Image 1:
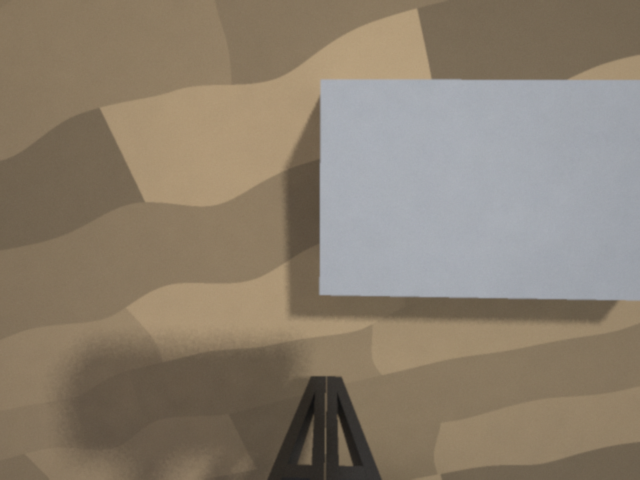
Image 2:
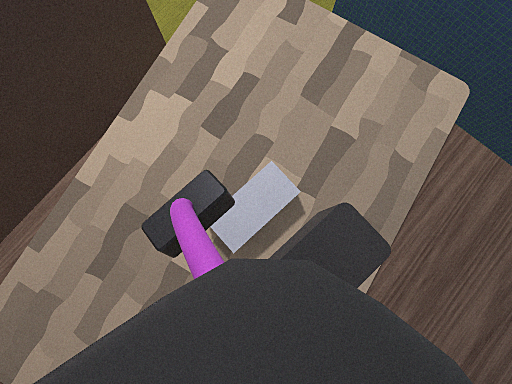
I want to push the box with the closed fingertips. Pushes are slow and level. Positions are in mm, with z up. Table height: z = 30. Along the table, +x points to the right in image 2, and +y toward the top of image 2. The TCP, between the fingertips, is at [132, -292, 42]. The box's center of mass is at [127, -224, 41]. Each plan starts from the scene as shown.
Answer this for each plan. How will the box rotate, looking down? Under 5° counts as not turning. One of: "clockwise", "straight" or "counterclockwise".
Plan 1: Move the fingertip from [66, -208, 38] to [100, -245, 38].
counterclockwise
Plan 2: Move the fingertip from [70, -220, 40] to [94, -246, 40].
counterclockwise
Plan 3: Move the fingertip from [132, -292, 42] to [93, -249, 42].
clockwise
